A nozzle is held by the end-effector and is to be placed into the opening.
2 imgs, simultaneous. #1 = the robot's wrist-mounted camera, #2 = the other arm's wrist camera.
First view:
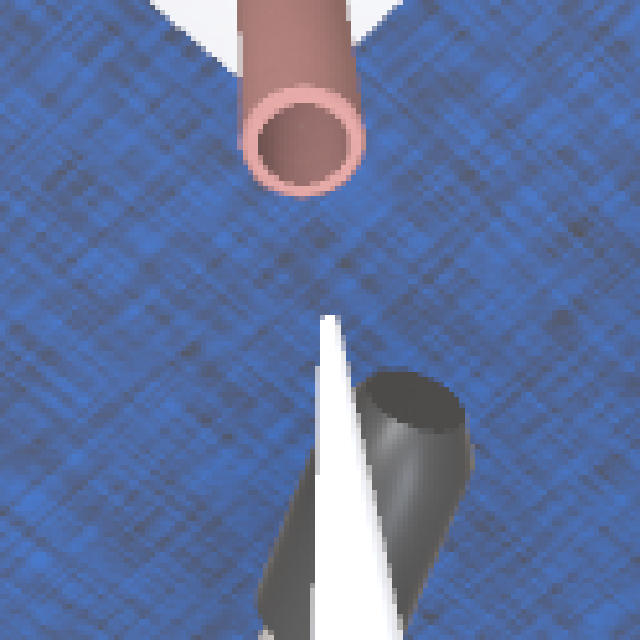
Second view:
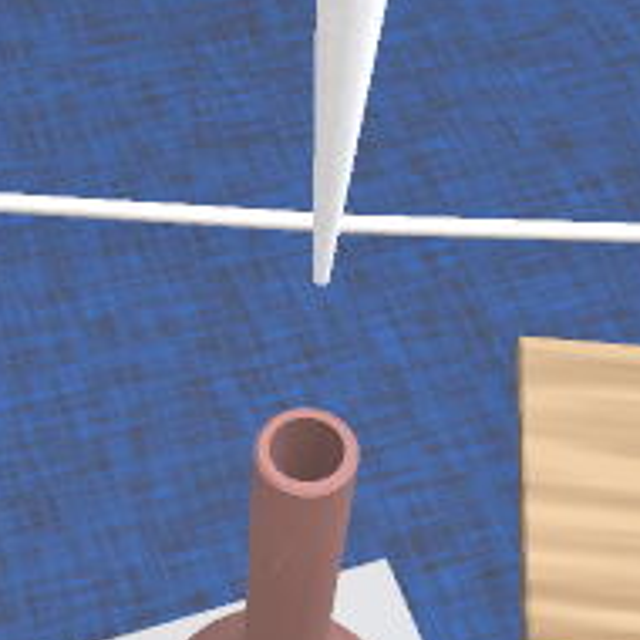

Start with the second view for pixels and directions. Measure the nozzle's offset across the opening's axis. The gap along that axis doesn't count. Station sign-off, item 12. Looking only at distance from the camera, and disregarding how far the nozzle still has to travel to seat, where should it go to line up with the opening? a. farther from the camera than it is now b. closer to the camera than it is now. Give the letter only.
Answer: a
